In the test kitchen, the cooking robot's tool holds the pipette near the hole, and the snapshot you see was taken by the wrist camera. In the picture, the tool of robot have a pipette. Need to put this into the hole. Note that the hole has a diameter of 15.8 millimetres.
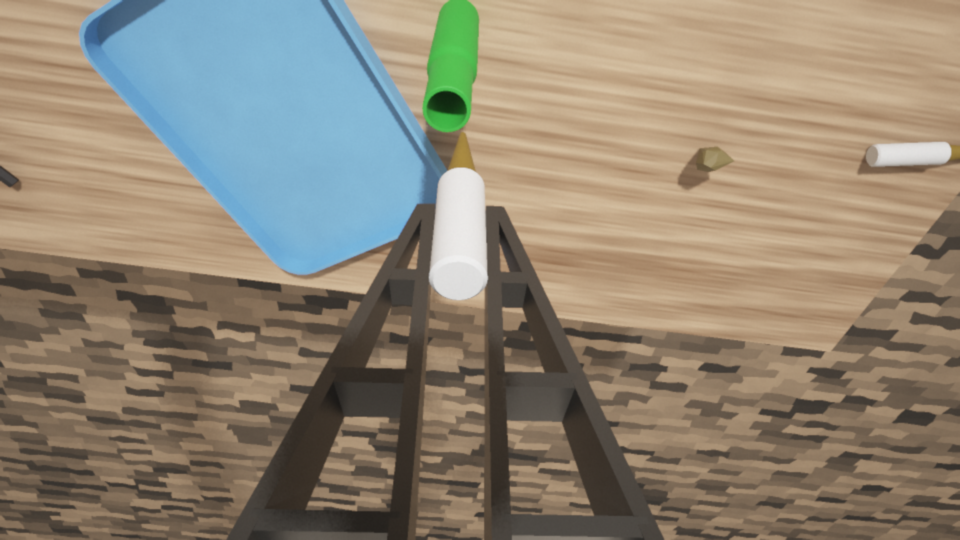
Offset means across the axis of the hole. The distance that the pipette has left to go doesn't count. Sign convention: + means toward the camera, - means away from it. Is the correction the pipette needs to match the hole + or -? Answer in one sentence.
The correction is -.
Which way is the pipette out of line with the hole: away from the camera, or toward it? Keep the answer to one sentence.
It is out of line toward the camera.
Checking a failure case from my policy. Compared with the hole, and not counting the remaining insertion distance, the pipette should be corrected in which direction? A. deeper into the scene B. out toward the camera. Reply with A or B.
A
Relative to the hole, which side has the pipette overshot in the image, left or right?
Right
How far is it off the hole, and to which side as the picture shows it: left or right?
6.8 mm to the right
